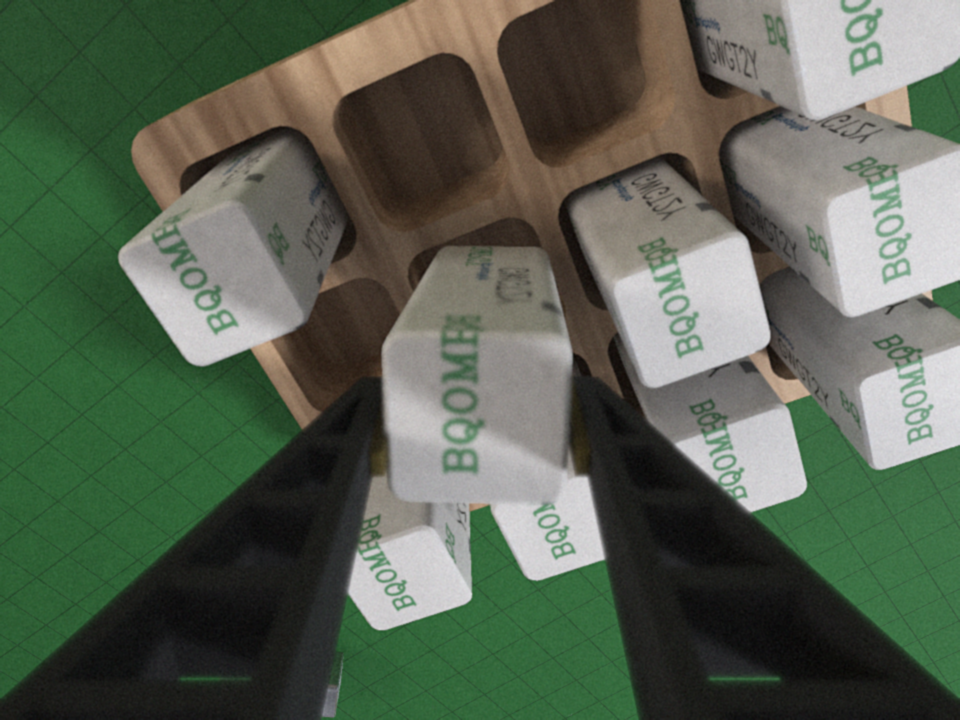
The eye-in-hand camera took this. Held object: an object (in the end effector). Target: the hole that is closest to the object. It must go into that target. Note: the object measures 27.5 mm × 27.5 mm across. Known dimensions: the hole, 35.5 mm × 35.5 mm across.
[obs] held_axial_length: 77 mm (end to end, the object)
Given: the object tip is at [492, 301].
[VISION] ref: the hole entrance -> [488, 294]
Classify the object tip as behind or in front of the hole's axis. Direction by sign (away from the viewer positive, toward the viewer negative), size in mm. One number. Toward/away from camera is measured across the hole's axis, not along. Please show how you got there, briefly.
Tip at [492, 301], hole at [488, 294]
Gap along the axis ≈ 11.7 mm
Pushed straight in, it lands at [490, 283]
Its miss has a component of 10.8 px toward the viewer
Scale that way ≈ 3.51 px/mm
Offset = 10.8 / 3.51 = 3.1 mm
Answer: -3.1

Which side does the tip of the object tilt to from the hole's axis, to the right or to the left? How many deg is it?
Right, 3 deg

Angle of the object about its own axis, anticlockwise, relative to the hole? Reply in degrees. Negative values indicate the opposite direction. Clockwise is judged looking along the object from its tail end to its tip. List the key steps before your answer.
Across its tip, its midline runs from [440, 300] to [544, 302]
Matched to the hole, that would run from [444, 320] to [541, 282]
So it's rolled about 22° clockwise
Answer: -22

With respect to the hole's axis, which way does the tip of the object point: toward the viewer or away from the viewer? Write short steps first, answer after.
Tip at [492, 301]
50 mm back along its center line: [483, 364]
If it were straight, that would be at [504, 409]
The difference has a component of 44.1 px toward the viewer
At about 4.63 px/mm, that's 44.1 / 4.63 = 9.5 mm
Its tail end leans asin(9.5 / 50) = 11° that way, so its tip points away from the viewer
Answer: Away
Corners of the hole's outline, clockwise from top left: [398, 260], [527, 208], [573, 326], [452, 371]
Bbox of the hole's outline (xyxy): [398, 208, 573, 371]
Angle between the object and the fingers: 7 deg
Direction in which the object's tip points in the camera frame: [0.05, -0.31, 0.95]
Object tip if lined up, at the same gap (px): [490, 313]
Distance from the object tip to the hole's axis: 3.2 mm
